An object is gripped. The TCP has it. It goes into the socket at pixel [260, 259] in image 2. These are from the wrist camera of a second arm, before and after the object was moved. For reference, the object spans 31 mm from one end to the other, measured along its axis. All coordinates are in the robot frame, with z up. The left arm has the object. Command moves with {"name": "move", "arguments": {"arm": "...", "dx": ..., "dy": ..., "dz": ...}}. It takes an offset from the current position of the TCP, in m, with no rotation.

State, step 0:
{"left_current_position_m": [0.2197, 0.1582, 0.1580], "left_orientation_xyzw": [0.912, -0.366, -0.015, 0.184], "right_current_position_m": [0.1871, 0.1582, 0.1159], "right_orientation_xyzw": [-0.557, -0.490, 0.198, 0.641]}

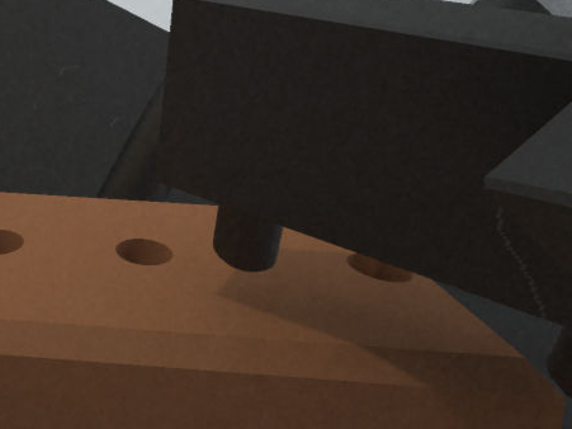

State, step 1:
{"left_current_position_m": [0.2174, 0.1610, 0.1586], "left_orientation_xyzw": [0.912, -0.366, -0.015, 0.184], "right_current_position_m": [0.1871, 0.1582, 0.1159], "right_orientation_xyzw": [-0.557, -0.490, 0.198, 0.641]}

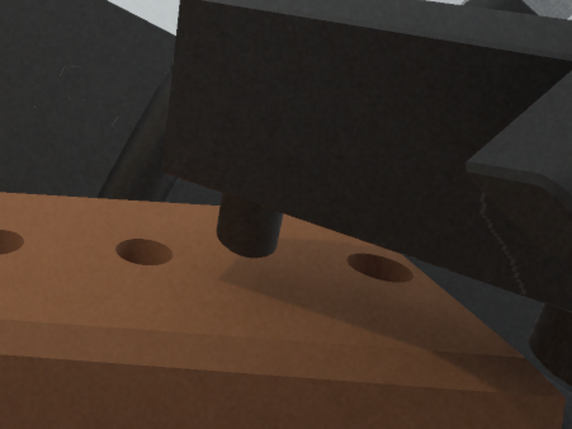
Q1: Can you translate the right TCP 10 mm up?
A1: {"name": "move", "arguments": {"arm": "right", "dx": 0.0000, "dy": 0.0000, "dz": 0.0100}}
